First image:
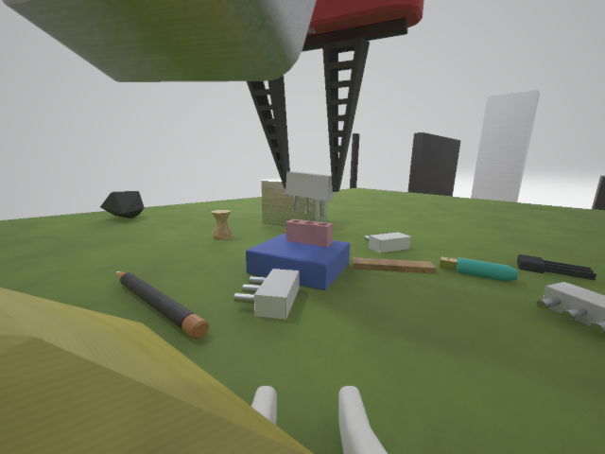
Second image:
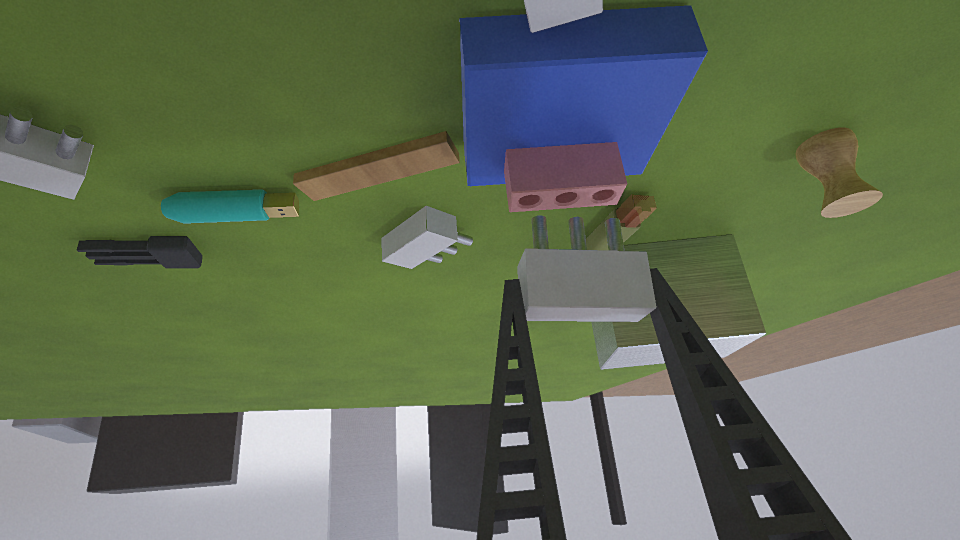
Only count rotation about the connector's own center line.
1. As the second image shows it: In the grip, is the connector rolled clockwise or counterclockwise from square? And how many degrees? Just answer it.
5° clockwise
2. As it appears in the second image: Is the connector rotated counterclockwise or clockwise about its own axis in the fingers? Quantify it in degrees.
5° clockwise
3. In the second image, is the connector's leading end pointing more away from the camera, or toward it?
Away
